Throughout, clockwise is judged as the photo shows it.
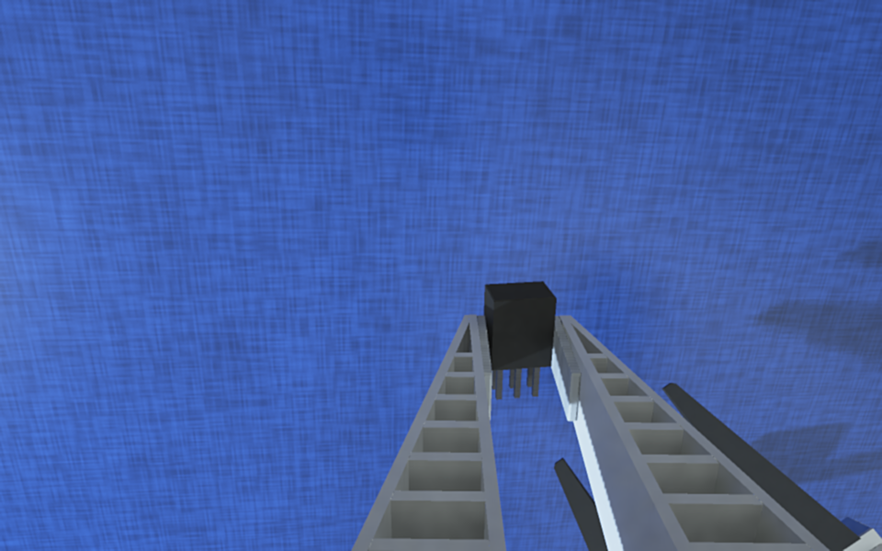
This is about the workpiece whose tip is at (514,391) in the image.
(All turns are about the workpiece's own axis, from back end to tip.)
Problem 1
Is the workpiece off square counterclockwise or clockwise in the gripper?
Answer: counterclockwise
